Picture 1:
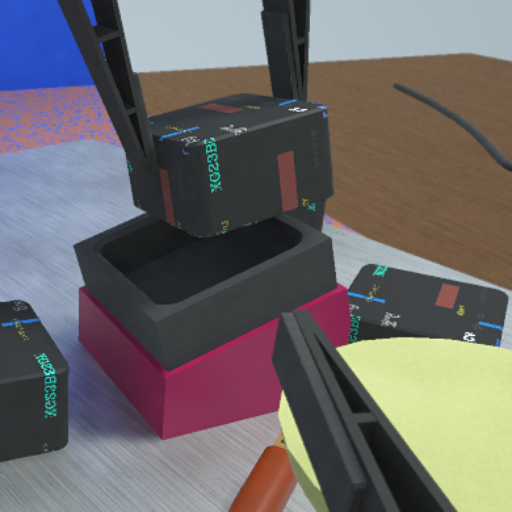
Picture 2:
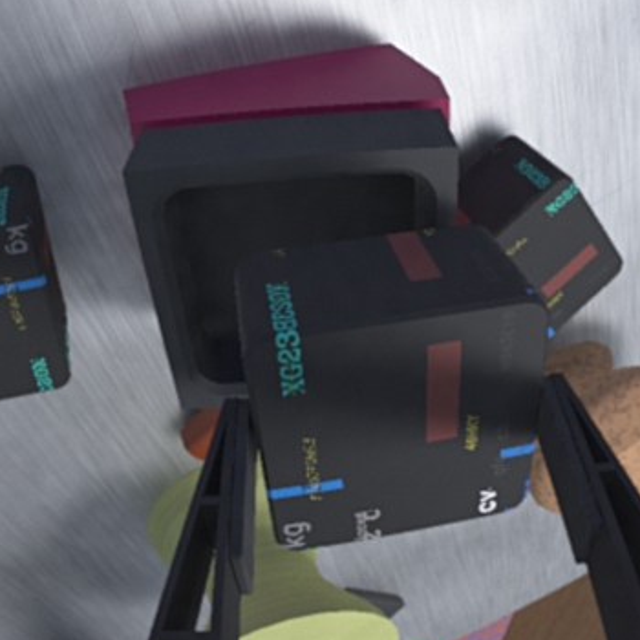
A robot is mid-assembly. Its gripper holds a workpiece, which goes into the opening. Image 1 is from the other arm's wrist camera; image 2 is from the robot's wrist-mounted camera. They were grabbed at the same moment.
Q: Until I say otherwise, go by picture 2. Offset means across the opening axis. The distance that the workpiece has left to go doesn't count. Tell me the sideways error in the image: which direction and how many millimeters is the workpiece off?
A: Right, 13.8 mm
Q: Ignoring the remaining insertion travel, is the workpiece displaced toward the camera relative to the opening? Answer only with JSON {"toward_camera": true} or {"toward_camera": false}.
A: {"toward_camera": false}
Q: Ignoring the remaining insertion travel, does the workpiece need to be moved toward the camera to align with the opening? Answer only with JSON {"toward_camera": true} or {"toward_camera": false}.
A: {"toward_camera": true}
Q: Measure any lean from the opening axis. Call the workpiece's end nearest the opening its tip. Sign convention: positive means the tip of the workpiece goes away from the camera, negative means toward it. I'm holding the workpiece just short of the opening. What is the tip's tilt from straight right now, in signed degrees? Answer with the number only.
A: 7
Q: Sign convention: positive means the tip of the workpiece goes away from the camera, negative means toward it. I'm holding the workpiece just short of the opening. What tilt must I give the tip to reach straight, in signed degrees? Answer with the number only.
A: -7
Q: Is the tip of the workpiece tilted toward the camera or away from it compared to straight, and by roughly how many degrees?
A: Away from the camera, 7°
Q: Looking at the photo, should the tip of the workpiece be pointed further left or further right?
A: It should be pointed further right.
